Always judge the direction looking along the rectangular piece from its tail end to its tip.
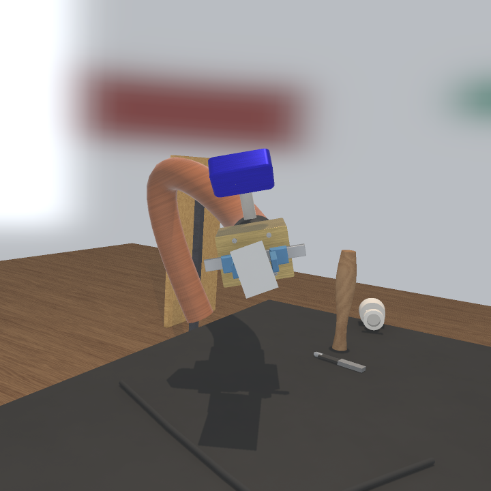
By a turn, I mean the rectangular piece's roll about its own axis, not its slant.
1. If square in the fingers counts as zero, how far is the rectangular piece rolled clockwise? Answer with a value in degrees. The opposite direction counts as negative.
10
